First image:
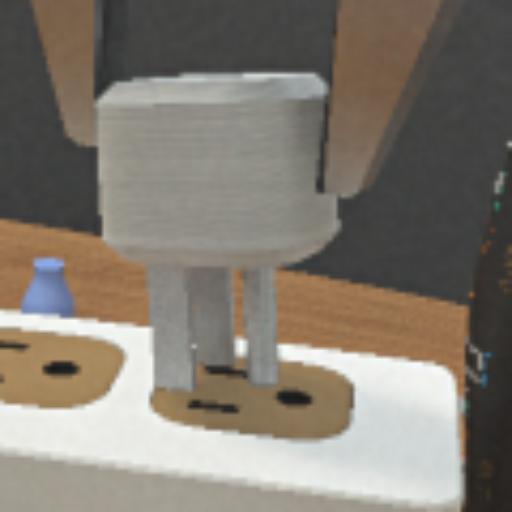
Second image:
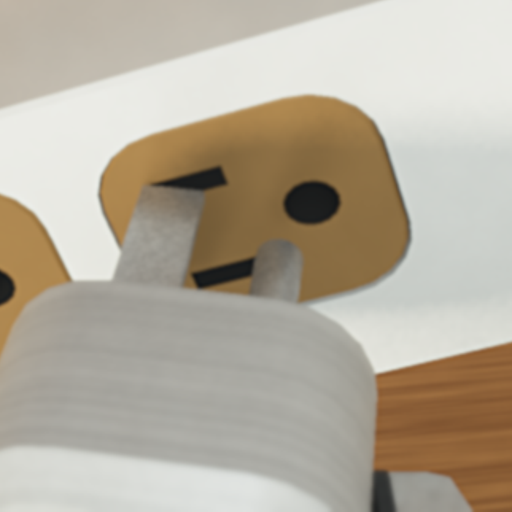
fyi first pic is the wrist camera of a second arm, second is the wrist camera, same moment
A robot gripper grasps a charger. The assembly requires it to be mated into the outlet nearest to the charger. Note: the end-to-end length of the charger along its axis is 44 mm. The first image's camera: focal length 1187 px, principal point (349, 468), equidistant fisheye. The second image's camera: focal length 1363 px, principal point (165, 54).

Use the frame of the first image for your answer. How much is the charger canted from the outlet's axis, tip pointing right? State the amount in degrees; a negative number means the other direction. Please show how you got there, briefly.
Tip at (227, 380)
30 mm back along its center line: (217, 176)
If it were straight, that would be at (244, 182)
The difference has a component of 27.9 px left
At about 7.15 px/mm, that's 27.9 / 7.15 = 3.9 mm
Its back end leans asin(3.9 / 30) = 7° that way, so its tip points right
Answer: 7
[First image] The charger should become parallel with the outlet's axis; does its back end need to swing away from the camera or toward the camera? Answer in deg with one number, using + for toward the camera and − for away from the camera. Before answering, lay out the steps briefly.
If it were straight, the charger would be seen about 65° from end-on
It's seen about 73° from end-on
Its back end leans 73 - 65 = 8° away from the camera, so its tip points toward the camera
Answer: 8
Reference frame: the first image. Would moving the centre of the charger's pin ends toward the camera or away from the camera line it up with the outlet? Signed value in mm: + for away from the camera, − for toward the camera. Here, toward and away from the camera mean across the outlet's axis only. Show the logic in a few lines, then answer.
The first image: tip at (227, 380), outlet at (254, 393)
The second image: tip at (222, 248), outlet at (256, 217)
Let g be the gap along the axis, d the offset away from the first image's camera, and s the offset to the right in the first image
s ≈ -4.2 mm
In the first image it looks 1.4 mm out along the axis: 0.91 g + 0.42 d + 0.01 s = 1.4
In the second image it looks 2.9 mm out along the axis: 0.65 g - 0.72 d - 0.24 s = 2.9
Solving: g = 2.0 mm, d = -0.8 mm
Answer: 0.8
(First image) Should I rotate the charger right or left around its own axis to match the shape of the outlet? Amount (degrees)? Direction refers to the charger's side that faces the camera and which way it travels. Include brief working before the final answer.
Across its tip, its midline runs from (179, 376) to (277, 385)
Matched to the outlet, that would run from (173, 381) to (282, 380)
So it's rolled about 19° left
Answer: 19 degrees right
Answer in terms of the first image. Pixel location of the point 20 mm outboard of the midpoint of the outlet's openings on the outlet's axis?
(266, 265)
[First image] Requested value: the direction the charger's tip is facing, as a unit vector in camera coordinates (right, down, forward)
[0.02, 0.93, 0.36]
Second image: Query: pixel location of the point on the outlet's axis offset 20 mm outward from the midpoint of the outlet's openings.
(269, 361)
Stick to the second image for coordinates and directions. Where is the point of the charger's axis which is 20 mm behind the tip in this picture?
(192, 383)
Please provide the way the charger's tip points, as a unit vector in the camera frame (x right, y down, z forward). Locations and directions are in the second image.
[0.17, -0.48, 0.86]
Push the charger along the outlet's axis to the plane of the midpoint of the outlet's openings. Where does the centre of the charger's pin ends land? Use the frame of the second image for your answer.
(222, 235)
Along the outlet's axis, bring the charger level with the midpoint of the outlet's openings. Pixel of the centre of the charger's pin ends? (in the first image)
(226, 392)
